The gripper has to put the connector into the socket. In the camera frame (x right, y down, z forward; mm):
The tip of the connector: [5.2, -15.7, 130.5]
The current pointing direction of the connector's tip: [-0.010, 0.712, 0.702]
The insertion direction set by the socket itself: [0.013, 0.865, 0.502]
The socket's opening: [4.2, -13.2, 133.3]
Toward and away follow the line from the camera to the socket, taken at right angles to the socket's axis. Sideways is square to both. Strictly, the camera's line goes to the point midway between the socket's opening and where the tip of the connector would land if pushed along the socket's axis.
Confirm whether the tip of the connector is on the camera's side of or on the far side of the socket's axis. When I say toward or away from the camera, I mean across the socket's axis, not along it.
Camera's side
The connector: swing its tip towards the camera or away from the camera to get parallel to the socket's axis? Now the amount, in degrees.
14 deg towards
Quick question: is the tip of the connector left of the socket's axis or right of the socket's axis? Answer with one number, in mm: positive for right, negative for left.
1
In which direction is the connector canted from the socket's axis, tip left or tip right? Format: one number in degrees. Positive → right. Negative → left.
-2
